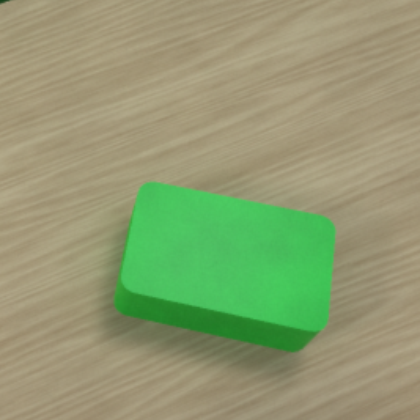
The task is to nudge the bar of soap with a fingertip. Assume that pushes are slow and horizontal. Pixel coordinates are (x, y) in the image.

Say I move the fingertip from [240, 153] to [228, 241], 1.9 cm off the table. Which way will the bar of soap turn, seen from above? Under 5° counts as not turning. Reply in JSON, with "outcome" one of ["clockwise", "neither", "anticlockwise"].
{"outcome": "neither"}

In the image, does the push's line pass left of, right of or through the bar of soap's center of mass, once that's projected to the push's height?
Through it

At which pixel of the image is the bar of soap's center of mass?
[222, 266]

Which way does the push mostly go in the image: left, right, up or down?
down
